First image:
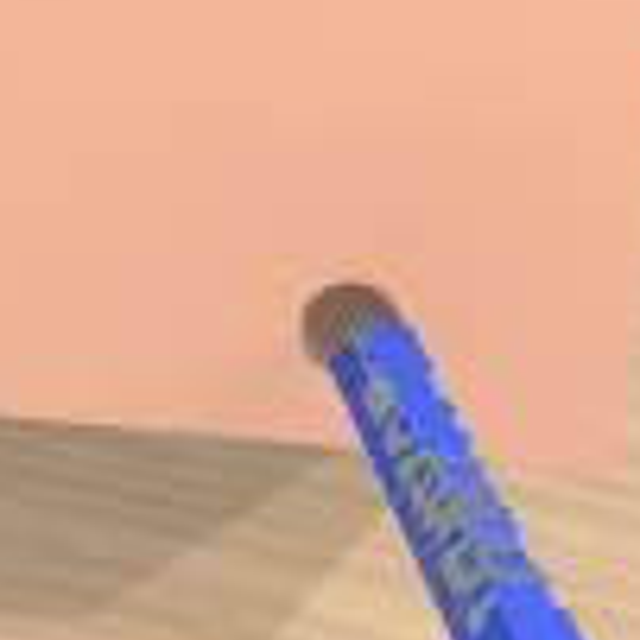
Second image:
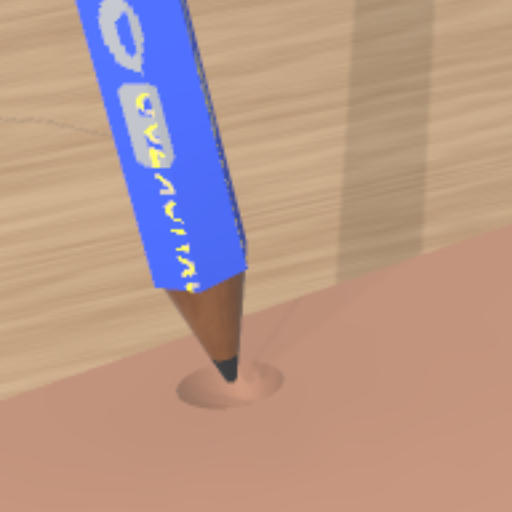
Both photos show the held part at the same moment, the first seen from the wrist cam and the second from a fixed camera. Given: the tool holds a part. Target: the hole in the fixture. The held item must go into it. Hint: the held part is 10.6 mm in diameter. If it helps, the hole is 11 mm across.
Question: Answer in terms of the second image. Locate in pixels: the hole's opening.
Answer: (230, 384)

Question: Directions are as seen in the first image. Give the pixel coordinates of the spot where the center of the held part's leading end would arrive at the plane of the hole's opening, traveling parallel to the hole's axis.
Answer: (357, 317)

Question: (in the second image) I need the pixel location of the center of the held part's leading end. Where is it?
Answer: (231, 380)

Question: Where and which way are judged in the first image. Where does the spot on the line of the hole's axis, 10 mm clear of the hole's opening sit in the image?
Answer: (351, 366)

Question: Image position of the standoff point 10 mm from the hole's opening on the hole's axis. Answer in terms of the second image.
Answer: (217, 295)

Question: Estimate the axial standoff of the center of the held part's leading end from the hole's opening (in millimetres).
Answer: 1.2 mm

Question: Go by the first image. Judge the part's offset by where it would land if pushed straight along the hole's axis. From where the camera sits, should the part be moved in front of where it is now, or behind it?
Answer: behind

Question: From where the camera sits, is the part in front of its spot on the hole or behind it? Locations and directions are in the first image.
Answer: in front

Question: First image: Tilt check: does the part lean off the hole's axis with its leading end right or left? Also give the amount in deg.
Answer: Left, 9 degrees

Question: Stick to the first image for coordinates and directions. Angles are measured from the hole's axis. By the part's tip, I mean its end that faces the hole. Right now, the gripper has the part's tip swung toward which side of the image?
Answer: Left

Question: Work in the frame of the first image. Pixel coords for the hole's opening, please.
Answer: (351, 329)

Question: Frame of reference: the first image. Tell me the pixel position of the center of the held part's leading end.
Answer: (357, 321)

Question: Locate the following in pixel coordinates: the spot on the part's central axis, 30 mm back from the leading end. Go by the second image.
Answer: (163, 120)

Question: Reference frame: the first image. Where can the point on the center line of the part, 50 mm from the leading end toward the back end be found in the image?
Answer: (446, 502)

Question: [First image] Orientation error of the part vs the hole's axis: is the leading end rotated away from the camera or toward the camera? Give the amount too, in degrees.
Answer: Away, 3 degrees

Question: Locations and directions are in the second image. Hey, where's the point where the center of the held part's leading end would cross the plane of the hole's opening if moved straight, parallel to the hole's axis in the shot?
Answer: (232, 390)

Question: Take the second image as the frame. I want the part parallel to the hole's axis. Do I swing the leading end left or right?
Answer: Left
